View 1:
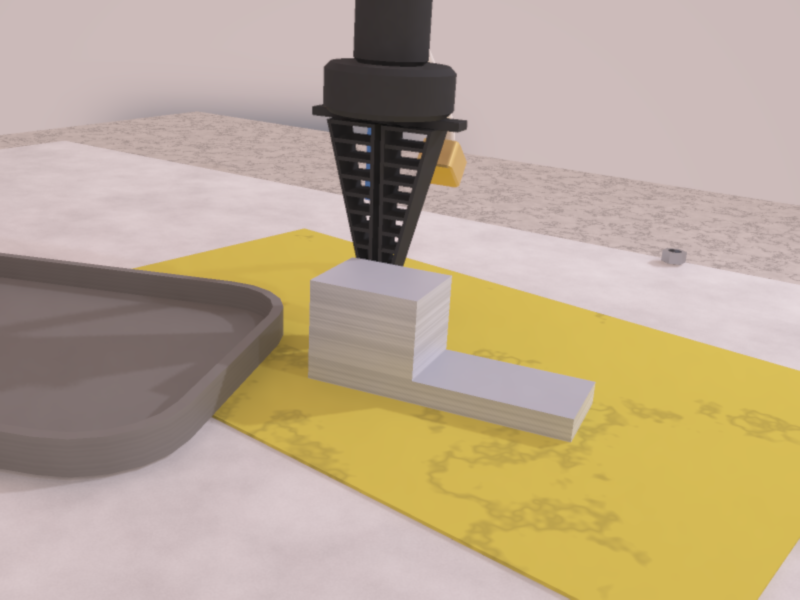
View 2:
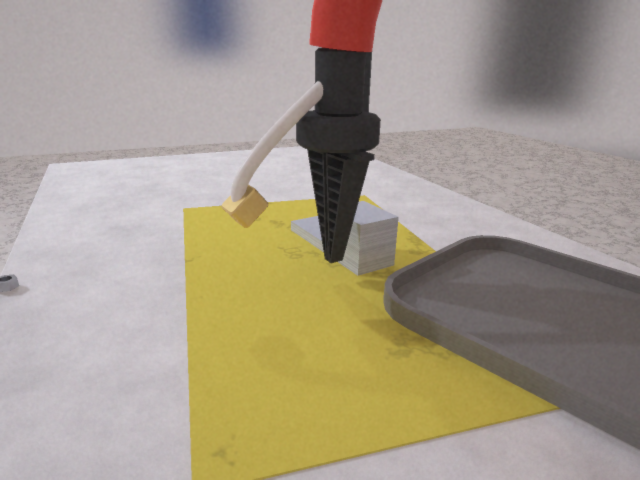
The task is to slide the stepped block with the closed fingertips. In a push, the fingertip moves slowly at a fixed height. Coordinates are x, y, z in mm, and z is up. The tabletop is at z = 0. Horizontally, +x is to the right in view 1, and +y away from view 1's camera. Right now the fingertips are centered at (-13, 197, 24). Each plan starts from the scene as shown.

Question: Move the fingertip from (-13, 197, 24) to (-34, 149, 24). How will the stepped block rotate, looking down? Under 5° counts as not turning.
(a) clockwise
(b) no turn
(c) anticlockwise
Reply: c

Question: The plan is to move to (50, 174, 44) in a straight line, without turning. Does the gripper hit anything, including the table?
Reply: No

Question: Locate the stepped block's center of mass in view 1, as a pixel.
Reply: (408, 341)

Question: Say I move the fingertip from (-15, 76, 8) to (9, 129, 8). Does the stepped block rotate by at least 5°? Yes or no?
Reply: No

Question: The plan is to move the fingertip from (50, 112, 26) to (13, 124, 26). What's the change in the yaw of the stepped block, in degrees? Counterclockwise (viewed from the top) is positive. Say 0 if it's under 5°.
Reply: 0

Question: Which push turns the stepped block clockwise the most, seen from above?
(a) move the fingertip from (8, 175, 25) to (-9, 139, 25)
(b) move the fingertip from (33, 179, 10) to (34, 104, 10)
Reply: (b)

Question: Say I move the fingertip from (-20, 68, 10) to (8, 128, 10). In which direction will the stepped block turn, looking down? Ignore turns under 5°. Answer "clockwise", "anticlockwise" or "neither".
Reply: neither

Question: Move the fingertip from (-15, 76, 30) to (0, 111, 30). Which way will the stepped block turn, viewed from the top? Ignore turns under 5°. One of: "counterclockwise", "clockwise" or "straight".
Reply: straight
